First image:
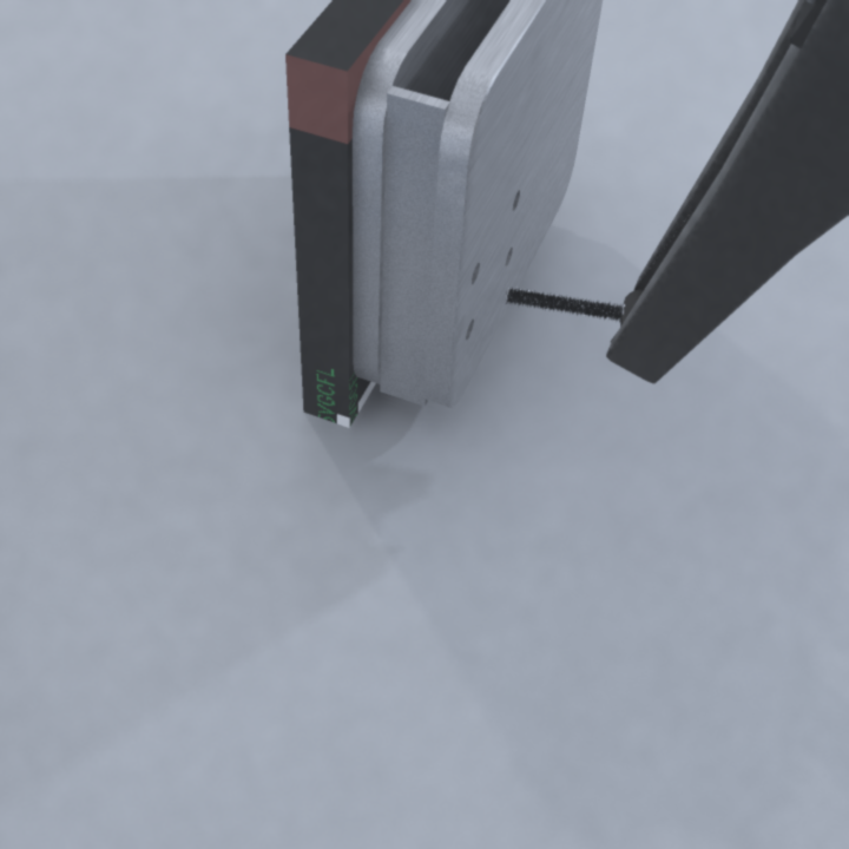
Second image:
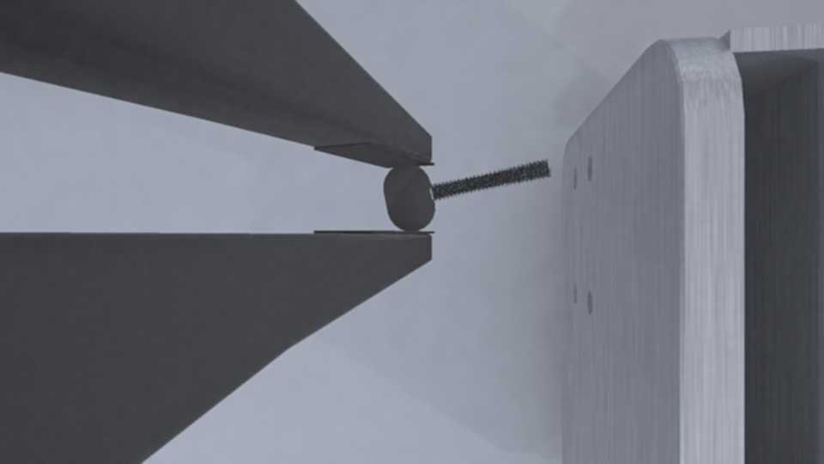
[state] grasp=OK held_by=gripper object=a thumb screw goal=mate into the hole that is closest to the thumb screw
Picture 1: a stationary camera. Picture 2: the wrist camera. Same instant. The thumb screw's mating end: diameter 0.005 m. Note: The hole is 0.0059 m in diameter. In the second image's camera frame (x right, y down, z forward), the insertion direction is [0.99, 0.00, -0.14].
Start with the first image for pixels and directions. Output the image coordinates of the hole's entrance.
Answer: (475, 273)

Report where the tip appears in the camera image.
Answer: (506, 295)

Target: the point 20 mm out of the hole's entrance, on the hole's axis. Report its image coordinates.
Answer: (551, 296)

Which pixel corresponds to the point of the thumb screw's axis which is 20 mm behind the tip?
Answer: (585, 307)

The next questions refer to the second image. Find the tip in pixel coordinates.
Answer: (549, 167)

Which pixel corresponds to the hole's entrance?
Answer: (589, 169)

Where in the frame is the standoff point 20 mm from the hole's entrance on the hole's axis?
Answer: (502, 170)

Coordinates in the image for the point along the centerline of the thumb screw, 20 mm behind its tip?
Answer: (468, 185)

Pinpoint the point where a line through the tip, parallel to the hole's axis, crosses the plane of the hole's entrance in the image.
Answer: (587, 167)

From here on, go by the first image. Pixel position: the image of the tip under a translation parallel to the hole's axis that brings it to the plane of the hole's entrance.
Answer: (473, 284)

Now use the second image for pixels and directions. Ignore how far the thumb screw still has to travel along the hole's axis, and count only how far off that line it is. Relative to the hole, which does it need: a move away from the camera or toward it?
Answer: toward

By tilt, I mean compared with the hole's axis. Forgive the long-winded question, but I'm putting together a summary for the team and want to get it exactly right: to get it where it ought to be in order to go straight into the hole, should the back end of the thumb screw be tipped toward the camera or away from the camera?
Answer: Away

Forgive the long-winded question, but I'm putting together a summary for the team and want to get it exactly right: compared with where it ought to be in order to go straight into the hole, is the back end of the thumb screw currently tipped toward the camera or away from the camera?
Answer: Toward

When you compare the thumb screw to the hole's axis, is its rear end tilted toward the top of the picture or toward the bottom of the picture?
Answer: down

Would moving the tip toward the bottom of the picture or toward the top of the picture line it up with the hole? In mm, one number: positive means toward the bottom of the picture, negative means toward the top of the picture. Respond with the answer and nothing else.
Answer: 0

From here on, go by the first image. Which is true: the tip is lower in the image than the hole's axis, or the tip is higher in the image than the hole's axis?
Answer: lower

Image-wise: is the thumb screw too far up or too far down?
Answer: Too far down

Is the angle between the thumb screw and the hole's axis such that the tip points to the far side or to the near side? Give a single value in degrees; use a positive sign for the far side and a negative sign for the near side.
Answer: -8

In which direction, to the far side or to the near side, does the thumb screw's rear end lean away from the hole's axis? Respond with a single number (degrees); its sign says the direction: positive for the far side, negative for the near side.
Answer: 8
